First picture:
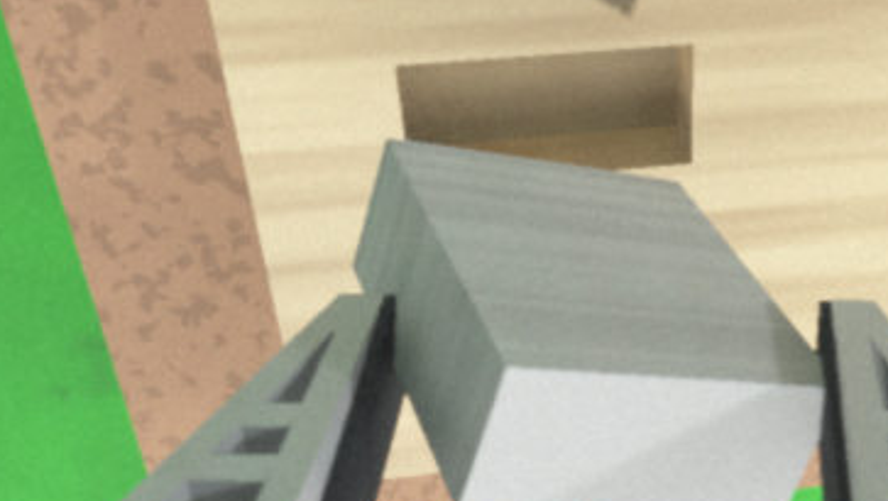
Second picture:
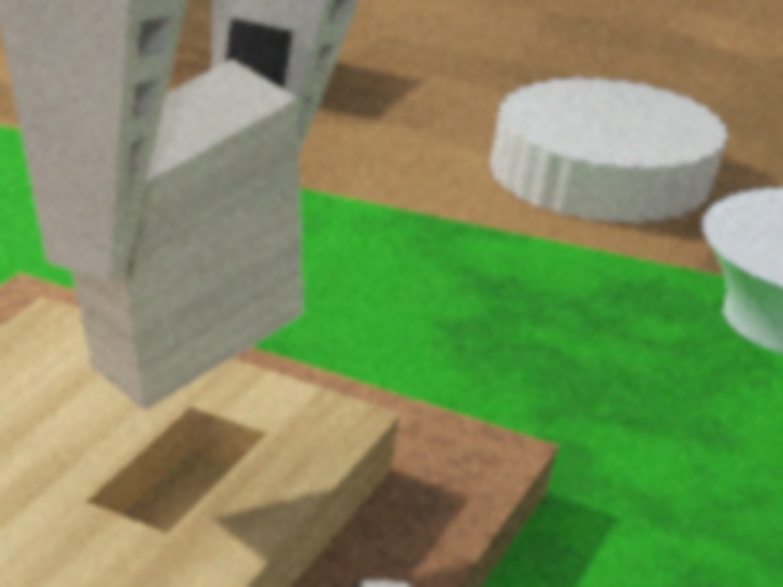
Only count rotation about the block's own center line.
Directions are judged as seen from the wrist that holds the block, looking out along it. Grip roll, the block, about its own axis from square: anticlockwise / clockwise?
clockwise
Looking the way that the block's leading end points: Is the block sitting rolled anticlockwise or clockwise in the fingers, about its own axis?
clockwise
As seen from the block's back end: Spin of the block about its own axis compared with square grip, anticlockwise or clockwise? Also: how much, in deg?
clockwise, 21°
